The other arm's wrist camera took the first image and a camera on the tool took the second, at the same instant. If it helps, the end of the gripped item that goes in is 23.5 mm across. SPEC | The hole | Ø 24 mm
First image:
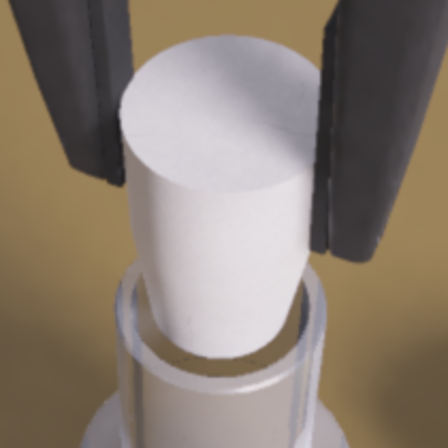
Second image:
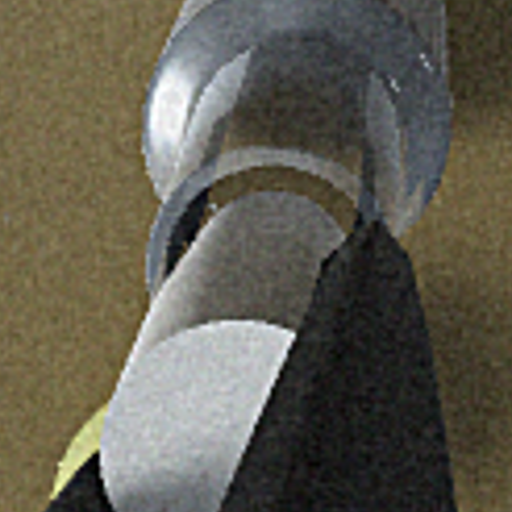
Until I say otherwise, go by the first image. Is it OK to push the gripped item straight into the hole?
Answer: Yes. It's lined up and straight, so push it straight in.
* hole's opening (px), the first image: (219, 304)
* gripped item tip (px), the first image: (219, 302)
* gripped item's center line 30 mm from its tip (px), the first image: (226, 151)
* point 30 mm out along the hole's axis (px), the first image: (225, 152)
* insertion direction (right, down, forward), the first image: [0.08, 0.57, 0.82]
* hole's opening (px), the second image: (270, 267)
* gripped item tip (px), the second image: (272, 268)
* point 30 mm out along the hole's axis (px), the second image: (243, 408)
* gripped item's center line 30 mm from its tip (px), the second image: (243, 411)
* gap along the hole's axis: 0.000 m
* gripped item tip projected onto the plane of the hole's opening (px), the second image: (272, 267)
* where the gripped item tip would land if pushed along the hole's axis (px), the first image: (219, 303)
